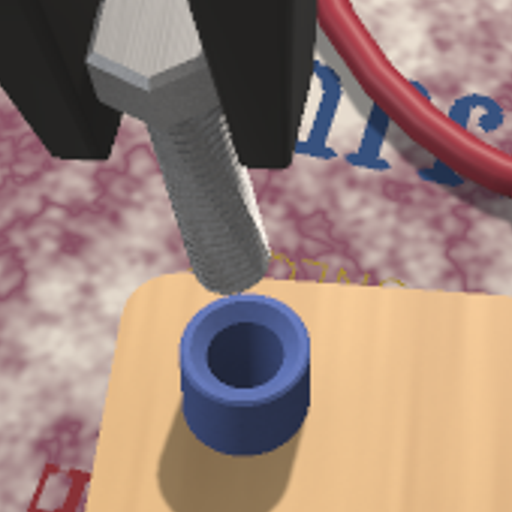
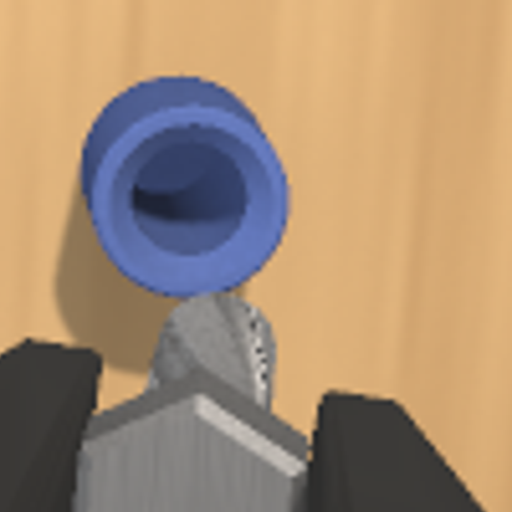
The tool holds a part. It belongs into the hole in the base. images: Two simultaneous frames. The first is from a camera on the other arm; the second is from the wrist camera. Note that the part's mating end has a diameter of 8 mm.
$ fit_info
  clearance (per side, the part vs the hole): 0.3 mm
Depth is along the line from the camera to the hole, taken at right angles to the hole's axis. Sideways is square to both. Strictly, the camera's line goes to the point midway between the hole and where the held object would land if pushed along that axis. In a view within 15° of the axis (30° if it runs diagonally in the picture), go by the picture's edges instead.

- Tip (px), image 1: (232, 264)
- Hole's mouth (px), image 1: (245, 346)
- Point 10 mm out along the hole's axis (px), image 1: (243, 296)
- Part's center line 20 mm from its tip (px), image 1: (195, 140)
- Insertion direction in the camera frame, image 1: [-0.08, 0.68, 0.73]
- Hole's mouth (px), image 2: (191, 204)
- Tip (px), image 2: (216, 348)
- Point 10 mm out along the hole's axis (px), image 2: (207, 239)
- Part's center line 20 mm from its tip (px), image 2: (202, 436)
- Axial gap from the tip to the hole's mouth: 22.1 mm
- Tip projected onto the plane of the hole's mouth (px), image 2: (181, 261)
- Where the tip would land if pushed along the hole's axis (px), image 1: (235, 380)

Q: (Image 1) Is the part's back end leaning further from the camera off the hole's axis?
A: Yes

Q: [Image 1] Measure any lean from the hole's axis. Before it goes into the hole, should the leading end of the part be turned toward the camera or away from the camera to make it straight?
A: away

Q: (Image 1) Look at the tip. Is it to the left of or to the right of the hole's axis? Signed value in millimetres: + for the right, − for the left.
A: -1.1

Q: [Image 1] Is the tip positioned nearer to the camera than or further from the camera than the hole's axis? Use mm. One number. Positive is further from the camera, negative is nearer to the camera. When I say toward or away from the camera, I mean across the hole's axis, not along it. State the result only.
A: -4.2

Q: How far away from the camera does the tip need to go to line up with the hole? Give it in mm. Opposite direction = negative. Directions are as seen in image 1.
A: 4.2

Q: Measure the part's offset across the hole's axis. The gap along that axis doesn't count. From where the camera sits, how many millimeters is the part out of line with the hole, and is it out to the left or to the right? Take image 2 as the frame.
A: 2.3 mm, to the left

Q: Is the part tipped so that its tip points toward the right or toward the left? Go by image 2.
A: Its tip points toward the right.

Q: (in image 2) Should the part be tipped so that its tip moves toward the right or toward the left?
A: Its tip should move toward the left.
